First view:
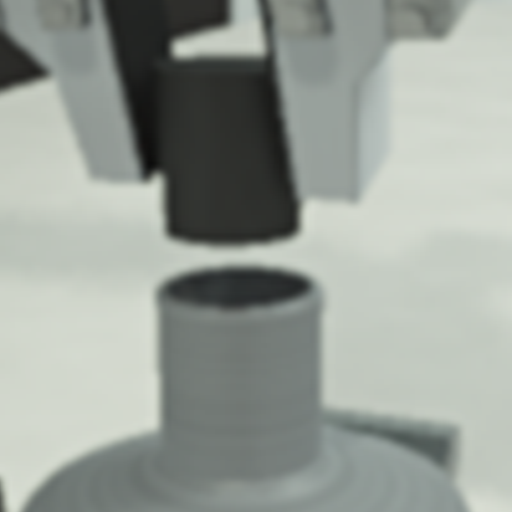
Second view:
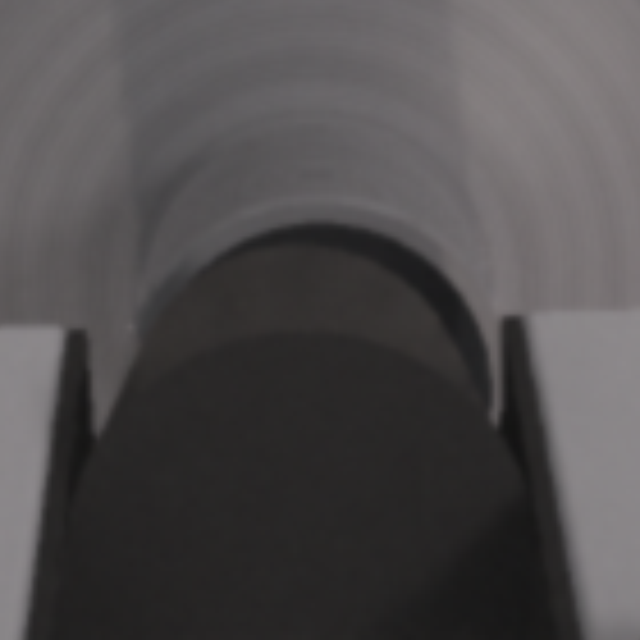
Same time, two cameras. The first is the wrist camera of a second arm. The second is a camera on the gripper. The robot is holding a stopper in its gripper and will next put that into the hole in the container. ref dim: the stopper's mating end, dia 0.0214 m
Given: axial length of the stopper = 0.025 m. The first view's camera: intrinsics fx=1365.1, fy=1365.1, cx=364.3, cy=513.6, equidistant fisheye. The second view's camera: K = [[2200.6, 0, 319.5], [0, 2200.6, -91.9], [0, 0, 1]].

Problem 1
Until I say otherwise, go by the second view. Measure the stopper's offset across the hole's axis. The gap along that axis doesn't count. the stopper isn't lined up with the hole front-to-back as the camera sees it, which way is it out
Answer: forward, toward the camera

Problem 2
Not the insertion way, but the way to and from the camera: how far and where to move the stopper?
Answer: 1.2 mm farther from the camera

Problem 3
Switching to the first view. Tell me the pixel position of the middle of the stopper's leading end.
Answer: (232, 230)

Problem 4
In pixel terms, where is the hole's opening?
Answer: (238, 286)

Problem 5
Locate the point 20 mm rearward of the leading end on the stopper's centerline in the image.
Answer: (232, 95)

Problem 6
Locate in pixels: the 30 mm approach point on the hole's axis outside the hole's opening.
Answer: (237, 84)

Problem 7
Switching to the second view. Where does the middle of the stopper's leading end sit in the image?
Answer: (297, 414)

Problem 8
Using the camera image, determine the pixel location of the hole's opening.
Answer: (319, 393)

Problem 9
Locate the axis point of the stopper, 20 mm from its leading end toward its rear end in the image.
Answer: (300, 529)

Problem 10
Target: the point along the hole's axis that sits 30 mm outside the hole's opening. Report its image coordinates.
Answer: (330, 571)

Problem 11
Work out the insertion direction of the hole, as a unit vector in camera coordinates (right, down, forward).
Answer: [-0.02, -0.07, 1.00]

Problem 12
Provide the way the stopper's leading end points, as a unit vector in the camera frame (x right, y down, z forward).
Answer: [-0.02, -0.06, 1.00]

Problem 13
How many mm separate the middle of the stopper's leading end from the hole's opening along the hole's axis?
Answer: 8.1 mm

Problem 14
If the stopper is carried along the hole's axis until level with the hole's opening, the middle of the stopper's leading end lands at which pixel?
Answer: (296, 375)

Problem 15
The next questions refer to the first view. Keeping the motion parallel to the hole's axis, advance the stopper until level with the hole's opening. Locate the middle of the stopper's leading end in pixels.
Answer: (233, 283)

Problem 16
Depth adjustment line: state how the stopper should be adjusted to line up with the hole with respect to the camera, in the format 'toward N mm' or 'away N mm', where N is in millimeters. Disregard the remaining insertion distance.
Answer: toward 1.7 mm

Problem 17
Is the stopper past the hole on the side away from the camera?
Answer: Yes
